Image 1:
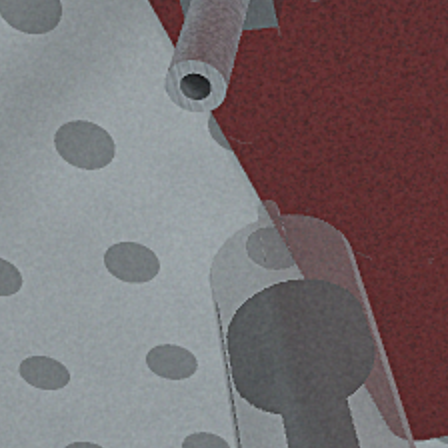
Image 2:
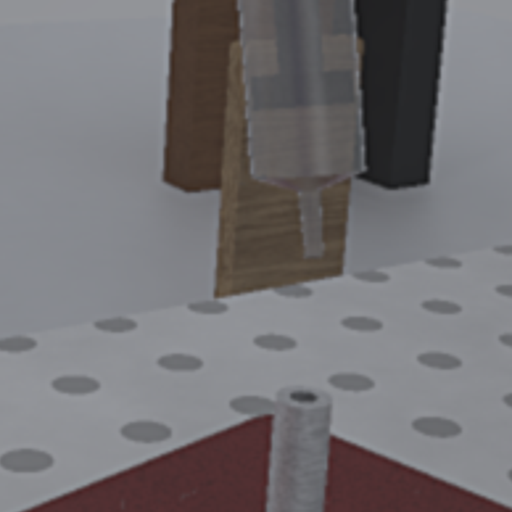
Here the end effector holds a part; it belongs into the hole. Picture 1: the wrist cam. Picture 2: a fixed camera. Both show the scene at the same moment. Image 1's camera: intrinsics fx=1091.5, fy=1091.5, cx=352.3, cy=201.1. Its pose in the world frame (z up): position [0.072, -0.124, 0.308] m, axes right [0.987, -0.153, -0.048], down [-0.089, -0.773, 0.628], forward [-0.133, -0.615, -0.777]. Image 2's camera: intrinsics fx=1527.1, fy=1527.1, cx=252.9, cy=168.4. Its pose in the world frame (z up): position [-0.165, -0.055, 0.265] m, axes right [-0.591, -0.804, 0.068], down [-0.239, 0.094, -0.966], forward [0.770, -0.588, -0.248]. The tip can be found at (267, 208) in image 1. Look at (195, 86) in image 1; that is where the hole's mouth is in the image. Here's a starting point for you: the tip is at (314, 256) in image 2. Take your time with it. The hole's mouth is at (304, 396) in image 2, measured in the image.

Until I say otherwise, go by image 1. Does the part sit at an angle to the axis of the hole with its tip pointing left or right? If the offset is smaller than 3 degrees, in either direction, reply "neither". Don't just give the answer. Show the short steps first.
Tip at (267, 208)
30 mm back along its center line: (300, 347)
If it were straight, that would be at (241, 355)
The difference has a component of 54.8 px right
At about 7.72 px/mm, that's 54.8 / 7.72 = 7.1 mm
Its back end leans asin(7.1 / 30) = 14° that way, so its tip points left
Answer: Left
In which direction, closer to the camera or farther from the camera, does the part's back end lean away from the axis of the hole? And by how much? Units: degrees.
Closer, 5 degrees
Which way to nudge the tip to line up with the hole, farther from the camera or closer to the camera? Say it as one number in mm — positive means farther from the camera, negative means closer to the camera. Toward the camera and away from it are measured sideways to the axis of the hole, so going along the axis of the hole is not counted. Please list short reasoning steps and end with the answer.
Image 1: tip at (267, 208), hole at (195, 86)
Image 2: tip at (314, 256), hole at (304, 396)
Let g be the gap along the axis, d the offset away from image 1's camera, and s the offset to the right in image 1
s ≈ 15.0 mm
In image 1 it looks 14.4 mm out along the axis: 0.57 g + 0.82 d - 0.06 s = 14.4
In image 2 it looks 25.2 mm out along the axis: 0.92 g + 0.11 d + 0.37 s = 25.2
Solving: g = 20.9 mm, d = 4.2 mm
Answer: -4.2
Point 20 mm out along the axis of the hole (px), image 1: (173, 161)
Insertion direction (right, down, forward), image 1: [0.05, -0.63, 0.78]
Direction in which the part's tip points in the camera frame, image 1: [-0.20, -0.60, 0.78]
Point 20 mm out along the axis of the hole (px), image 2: (313, 288)
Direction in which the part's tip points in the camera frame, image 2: [0.07, 1.00, 0.04]
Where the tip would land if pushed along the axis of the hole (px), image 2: (305, 363)
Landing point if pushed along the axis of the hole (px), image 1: (280, 129)
